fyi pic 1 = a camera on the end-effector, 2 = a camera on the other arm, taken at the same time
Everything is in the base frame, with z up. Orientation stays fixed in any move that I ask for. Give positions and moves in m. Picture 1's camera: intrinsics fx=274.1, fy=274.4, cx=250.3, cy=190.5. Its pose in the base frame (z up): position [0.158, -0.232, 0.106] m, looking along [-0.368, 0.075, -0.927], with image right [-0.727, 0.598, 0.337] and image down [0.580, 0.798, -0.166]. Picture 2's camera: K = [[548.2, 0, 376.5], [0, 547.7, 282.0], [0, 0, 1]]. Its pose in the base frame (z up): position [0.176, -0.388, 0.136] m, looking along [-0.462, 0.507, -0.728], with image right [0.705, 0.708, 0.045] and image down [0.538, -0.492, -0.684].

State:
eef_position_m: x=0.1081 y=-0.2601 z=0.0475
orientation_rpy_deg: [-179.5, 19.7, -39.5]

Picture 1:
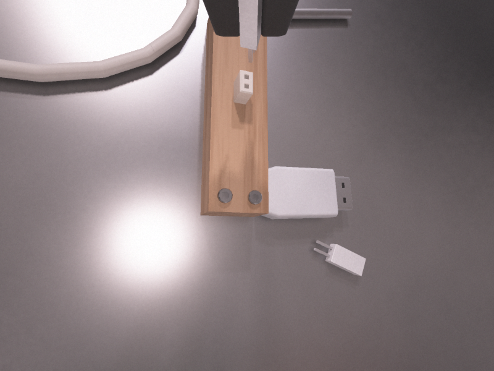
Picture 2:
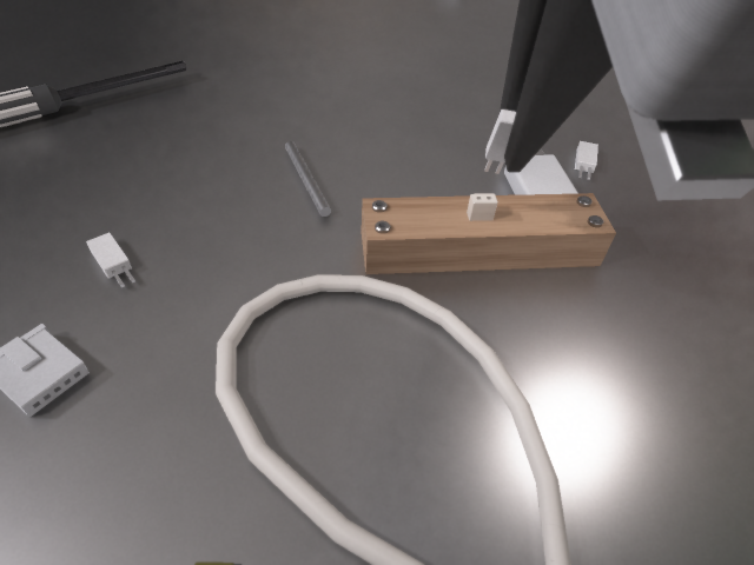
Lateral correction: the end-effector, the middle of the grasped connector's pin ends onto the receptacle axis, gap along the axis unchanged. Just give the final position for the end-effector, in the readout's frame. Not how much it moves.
x=0.1065 y=-0.2580 z=0.0475

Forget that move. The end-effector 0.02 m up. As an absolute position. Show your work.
Now at x=0.1081 y=-0.2601 z=0.0475
Move by x=0.0000 y=0.0000 z=0.0200
x: 0.1081 + 0.0000 = 0.1081
y: -0.2601 + 0.0000 = -0.2601
z: 0.0475 + 0.0200 = 0.0675
Final answer: x=0.1081 y=-0.2601 z=0.0675
